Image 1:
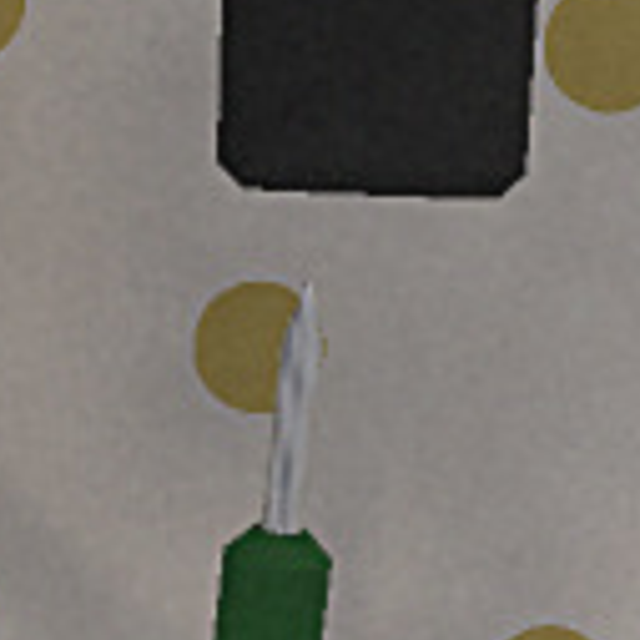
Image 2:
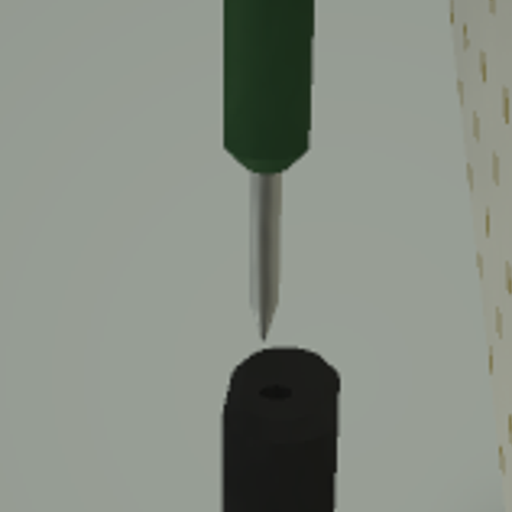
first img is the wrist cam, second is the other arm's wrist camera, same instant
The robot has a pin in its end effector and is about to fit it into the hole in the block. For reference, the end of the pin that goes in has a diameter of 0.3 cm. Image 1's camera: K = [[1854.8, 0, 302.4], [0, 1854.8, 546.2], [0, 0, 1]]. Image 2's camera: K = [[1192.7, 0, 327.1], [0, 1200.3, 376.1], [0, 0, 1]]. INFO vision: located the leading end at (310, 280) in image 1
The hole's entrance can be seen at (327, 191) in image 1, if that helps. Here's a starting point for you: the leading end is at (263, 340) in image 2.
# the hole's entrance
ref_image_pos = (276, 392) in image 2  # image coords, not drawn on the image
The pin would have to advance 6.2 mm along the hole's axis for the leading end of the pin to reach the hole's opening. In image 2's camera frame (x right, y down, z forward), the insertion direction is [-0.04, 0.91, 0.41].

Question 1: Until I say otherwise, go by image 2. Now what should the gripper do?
Swing the pin's back end 4.4° away from the viewer, pivoting on its leading end. Move the pin 1.5 mm to the right and 0.9 mm away from the viewer. Then slide it straight in.
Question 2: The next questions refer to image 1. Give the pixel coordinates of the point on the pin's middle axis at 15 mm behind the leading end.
(286, 484)
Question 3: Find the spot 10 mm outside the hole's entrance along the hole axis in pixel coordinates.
(321, 331)
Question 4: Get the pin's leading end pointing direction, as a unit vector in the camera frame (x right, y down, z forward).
[0.12, -0.96, -0.24]
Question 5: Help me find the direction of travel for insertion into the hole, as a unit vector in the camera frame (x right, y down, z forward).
[0.04, -0.97, -0.23]
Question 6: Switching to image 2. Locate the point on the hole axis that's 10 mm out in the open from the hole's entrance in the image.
(278, 302)
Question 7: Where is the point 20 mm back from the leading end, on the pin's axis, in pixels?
(266, 149)
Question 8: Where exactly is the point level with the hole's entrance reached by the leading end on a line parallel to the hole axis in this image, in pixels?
(262, 395)
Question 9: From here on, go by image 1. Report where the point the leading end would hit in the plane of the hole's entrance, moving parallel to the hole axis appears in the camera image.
(313, 191)
